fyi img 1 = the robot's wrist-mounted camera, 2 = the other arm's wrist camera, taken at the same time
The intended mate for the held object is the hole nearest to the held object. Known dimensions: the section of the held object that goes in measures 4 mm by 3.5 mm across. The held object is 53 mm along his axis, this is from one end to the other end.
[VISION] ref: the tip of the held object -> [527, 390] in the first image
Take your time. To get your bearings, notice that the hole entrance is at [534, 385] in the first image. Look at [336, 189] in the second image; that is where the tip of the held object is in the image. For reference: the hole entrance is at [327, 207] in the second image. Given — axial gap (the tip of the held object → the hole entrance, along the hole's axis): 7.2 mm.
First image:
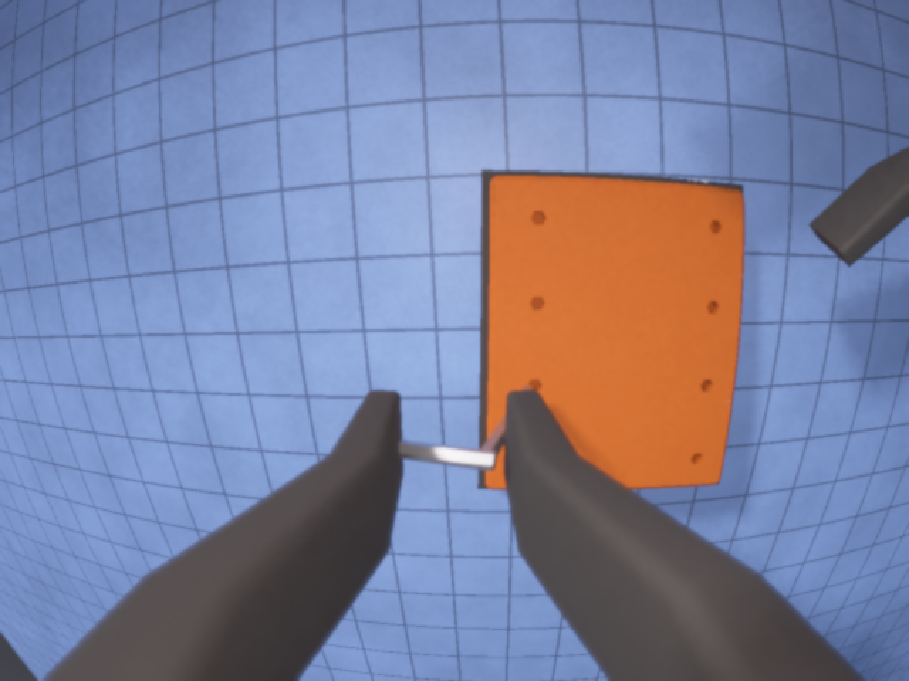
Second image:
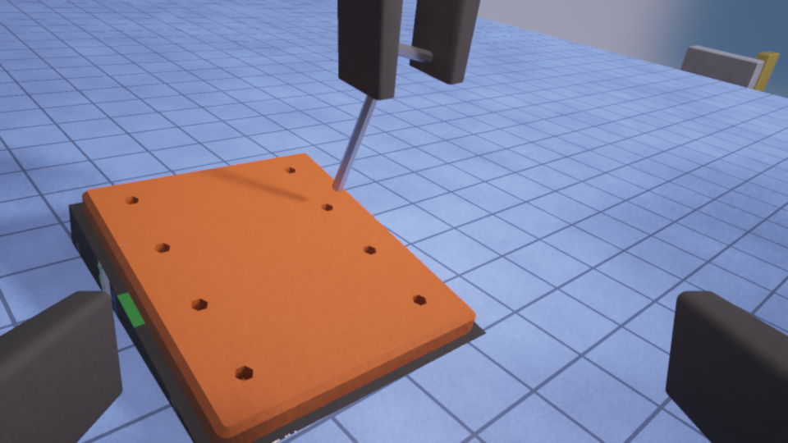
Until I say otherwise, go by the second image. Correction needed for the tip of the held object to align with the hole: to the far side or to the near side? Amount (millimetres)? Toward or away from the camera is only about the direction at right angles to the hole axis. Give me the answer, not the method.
1.4 mm to the near side
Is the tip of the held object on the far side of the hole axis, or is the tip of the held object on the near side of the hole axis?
Far side
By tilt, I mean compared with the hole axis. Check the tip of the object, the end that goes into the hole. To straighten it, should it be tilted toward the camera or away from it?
Away from it
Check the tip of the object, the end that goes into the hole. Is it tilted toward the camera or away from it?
Toward the camera
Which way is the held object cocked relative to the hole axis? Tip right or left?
Left
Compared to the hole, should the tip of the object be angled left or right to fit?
Right.
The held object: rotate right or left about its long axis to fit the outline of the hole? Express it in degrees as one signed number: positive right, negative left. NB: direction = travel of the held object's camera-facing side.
0
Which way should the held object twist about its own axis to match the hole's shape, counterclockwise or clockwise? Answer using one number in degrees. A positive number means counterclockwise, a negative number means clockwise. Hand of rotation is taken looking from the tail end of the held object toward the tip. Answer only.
0
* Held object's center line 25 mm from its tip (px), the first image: [510, 418]
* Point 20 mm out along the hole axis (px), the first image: [539, 404]
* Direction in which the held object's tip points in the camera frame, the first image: [0.31, -0.15, 0.94]
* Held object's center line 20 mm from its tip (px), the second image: [356, 137]
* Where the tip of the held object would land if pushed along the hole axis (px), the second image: [333, 206]
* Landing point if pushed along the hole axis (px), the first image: [526, 384]
